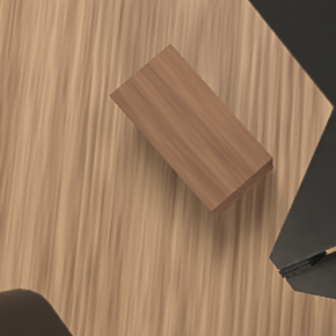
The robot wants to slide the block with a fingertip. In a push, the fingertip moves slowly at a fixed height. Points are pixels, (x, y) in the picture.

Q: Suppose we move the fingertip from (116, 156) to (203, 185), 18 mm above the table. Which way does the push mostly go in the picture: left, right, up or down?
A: right

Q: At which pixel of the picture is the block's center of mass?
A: (198, 134)

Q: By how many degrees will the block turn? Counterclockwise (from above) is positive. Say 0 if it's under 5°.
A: 7
